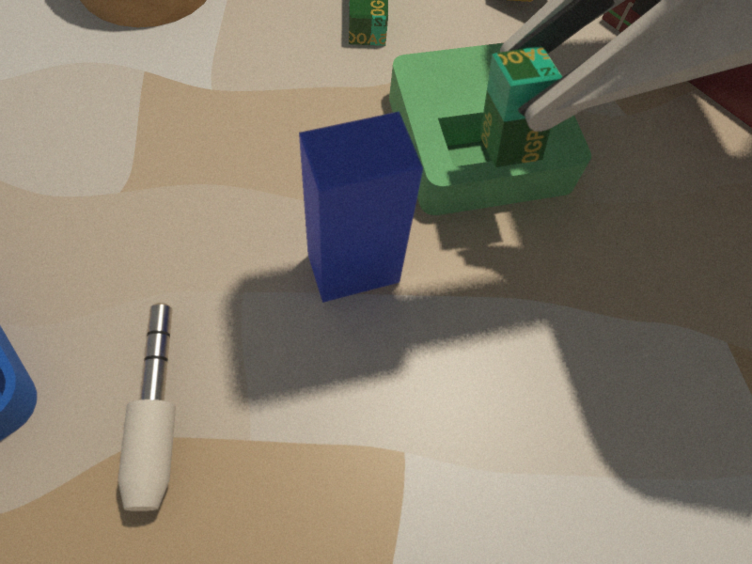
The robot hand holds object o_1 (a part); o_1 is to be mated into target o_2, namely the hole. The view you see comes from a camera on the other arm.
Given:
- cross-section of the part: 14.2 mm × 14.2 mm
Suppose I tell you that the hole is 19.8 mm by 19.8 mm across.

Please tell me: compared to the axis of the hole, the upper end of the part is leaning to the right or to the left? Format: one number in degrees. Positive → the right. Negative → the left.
-7

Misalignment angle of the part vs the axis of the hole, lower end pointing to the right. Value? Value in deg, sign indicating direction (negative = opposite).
7

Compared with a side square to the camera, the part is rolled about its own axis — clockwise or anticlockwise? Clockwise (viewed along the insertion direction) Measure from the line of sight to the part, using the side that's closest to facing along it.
Anticlockwise

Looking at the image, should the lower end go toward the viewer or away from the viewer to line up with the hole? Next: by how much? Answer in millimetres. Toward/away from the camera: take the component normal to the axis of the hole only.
13.0 mm away

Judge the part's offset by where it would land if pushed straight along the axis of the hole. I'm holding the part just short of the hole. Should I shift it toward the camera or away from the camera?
I should shift it away from the camera.

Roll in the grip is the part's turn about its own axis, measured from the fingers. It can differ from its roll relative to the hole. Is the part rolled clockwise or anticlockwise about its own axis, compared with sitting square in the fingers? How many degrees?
0°

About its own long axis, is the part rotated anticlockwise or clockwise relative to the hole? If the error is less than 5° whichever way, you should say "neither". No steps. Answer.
neither

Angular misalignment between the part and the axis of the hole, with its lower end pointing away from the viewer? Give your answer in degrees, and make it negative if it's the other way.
-9

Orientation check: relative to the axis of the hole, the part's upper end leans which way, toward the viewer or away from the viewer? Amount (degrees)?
9° away

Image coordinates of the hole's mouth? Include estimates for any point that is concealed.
(474, 137)

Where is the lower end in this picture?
(510, 149)

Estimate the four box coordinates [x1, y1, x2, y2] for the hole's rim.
[437, 110, 512, 166]

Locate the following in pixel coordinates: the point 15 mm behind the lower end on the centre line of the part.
(518, 107)

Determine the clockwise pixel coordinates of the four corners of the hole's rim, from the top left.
(437, 118), (494, 110), (512, 158), (453, 166)

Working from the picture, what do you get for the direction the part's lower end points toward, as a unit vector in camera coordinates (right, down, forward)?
[0.01, 0.61, 0.79]

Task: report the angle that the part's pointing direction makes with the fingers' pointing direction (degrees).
45

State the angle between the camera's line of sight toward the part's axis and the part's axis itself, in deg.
50

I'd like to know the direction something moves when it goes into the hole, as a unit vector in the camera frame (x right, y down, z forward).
[-0.06, 0.44, 0.89]

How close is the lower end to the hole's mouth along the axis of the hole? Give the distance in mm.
14.9 mm

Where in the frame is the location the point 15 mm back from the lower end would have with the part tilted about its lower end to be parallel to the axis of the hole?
(523, 115)

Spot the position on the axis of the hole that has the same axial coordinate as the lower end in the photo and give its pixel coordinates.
(484, 106)

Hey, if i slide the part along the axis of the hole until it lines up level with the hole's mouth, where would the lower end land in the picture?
(498, 179)
